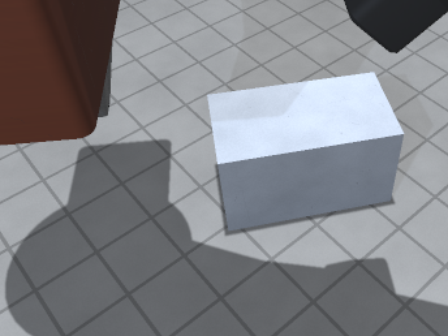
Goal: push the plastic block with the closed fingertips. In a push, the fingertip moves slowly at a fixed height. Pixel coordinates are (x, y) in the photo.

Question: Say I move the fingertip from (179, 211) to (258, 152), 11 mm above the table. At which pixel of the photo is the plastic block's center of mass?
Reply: (302, 149)

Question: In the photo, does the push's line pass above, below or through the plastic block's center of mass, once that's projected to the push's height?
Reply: Above it

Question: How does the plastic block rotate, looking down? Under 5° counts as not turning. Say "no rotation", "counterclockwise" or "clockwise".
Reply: clockwise
